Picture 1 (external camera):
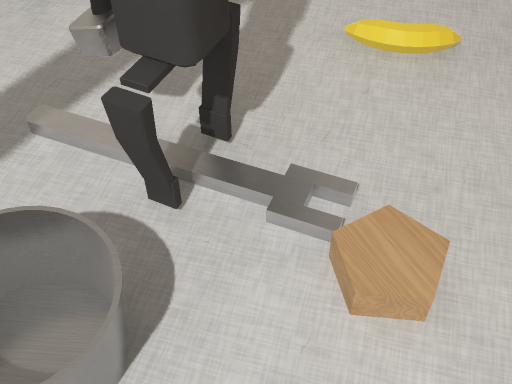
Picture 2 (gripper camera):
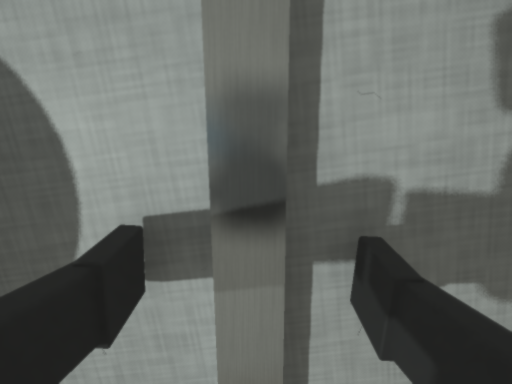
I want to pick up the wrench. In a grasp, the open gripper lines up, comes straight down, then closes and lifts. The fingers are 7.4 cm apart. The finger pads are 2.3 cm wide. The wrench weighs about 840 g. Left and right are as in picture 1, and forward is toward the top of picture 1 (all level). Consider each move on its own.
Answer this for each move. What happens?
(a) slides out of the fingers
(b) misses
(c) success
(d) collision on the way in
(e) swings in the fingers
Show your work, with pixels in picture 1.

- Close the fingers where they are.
Open fingertips: (167, 196) and (214, 137)
Their height above the table: 0.7 cm
Way in: clear.
The fingers overlap it by 0.7 cm from their tips.
Width at the pads: 2.4 cm
Once gripped, the pads press on it head-on.
Weight: about 840 g
Center of mass: (192, 165), 0.1 cm horizontally from the middle of where it's gripped
The pads can hold that.
Answer: c

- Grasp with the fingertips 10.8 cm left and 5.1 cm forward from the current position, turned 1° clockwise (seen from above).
Open fingertips: (43, 151) and (98, 100)
Their height above the table: 0.7 cm
Way in: clear.
The fingers overlap it by 0.7 cm from their tips.
Width at the pads: 2.4 cm
Once gripped, the pads press on it head-on.
Weight: about 840 g
Center of mass: (192, 165), 12.0 cm horizontally from the middle of where it's gripped
That's more twist than the pads can resist.
Answer: e
